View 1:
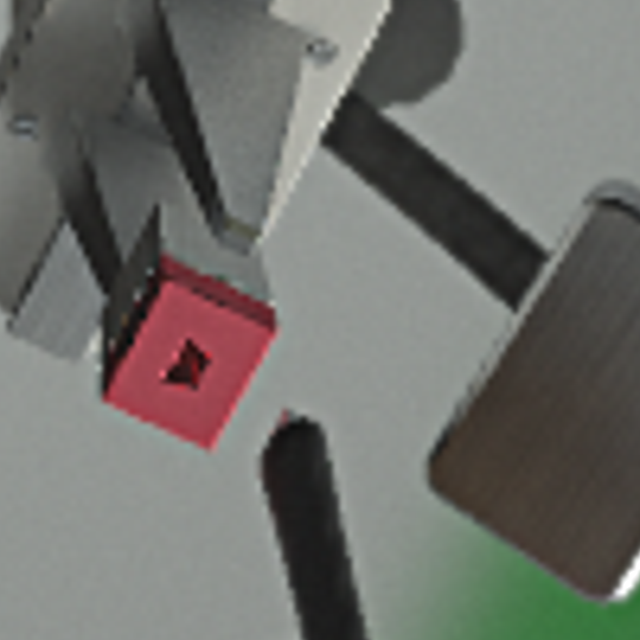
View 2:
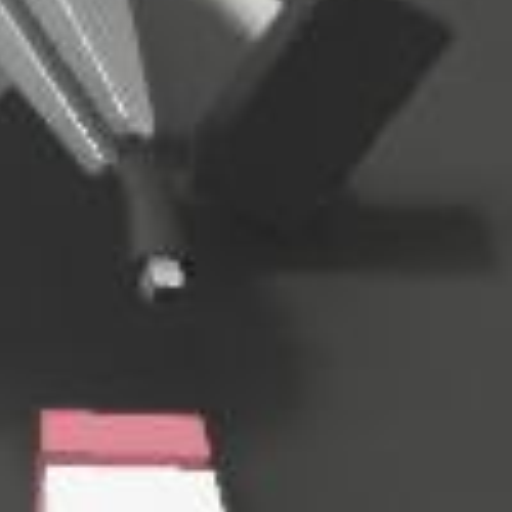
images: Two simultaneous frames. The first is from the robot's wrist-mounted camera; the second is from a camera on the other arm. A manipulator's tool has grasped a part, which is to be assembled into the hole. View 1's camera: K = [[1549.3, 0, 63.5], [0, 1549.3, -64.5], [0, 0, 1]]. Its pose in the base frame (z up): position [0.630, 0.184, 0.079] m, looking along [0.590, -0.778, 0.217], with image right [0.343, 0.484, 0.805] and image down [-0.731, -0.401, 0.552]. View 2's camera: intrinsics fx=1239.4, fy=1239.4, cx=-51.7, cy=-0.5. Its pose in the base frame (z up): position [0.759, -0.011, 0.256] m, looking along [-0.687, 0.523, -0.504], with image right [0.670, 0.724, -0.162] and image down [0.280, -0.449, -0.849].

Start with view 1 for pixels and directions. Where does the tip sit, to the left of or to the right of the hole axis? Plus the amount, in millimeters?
right, 8.3 mm
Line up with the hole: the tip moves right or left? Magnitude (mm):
left, 8.3 mm
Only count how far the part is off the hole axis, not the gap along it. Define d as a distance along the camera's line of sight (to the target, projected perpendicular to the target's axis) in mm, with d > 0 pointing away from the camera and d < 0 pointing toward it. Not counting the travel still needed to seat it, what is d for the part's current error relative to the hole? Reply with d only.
-3.8
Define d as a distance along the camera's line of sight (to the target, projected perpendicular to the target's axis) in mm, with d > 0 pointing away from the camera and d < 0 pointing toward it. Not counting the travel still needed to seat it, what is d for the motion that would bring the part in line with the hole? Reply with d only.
3.8
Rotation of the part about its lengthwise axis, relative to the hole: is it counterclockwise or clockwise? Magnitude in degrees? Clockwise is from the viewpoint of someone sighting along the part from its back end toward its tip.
Hard to tell from this view: probably between 17.0 degrees clockwise and 11.0 degrees counterclockwise. A closer look or another angle would help.
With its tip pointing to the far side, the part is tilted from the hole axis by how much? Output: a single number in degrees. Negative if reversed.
0.0
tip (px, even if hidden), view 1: (286, 429)
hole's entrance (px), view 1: (188, 366)
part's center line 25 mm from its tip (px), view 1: (326, 600)
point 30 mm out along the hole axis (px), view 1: (207, 528)
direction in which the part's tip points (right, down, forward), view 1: [0.03, -0.19, 0.98]
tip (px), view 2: (167, 293)
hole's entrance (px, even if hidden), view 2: (116, 462)
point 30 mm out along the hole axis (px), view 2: (91, 284)
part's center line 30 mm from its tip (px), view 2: (137, 160)
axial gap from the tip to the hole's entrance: 22.6 mm
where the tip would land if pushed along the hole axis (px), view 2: (198, 430)
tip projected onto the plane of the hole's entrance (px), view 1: (261, 320)
